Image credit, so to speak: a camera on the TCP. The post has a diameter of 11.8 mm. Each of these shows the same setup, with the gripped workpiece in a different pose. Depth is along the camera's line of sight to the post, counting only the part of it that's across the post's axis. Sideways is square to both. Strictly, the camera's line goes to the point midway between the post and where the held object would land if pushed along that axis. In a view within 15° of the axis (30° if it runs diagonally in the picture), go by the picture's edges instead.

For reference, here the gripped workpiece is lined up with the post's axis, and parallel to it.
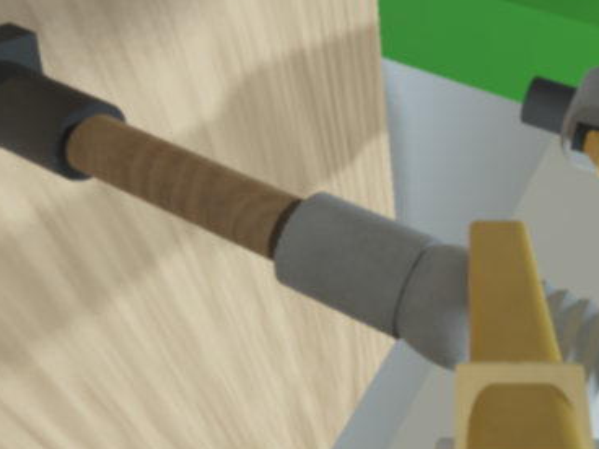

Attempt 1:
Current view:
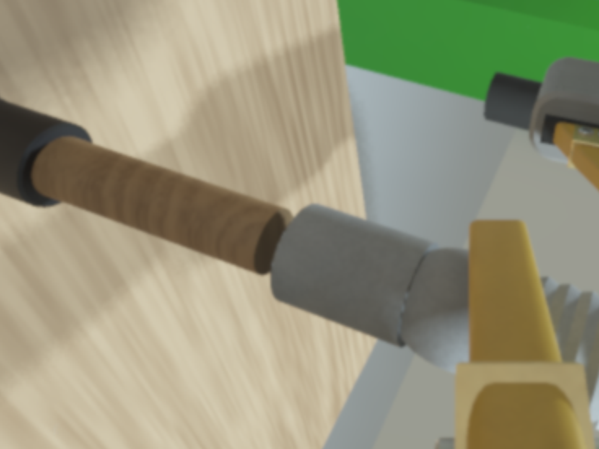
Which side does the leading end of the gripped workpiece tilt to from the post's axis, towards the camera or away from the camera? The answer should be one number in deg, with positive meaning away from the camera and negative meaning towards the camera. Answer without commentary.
0

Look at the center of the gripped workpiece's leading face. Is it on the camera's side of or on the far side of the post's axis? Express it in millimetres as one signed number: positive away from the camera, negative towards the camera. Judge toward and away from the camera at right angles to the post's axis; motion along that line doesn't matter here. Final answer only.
0.3
